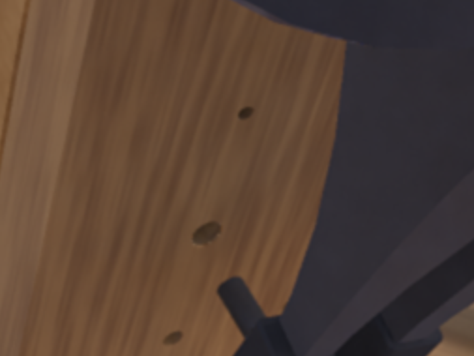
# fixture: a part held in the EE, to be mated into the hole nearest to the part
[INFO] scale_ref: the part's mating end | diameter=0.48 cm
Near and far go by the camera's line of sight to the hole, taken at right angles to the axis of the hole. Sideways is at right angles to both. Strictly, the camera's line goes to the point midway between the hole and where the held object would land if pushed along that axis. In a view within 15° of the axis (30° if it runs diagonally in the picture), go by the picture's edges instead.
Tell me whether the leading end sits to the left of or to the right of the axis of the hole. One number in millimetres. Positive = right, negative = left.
-1
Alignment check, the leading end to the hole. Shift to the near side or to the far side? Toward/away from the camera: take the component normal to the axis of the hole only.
near side
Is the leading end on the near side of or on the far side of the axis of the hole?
far side
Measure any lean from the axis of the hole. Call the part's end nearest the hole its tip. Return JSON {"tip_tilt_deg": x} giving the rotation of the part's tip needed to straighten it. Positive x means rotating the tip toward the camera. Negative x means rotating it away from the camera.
{"tip_tilt_deg": -7}
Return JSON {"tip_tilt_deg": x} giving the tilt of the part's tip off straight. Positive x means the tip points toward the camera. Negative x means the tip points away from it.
{"tip_tilt_deg": 7}
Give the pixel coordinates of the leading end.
[229, 284]
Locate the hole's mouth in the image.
[206, 234]
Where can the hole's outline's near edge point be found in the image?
[201, 226]
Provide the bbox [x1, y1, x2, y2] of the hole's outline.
[191, 222, 221, 245]
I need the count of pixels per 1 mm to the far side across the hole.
3.5
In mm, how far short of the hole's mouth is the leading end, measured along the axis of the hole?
8 mm
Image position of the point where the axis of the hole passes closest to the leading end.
[232, 273]
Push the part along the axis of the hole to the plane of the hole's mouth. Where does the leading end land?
[203, 245]
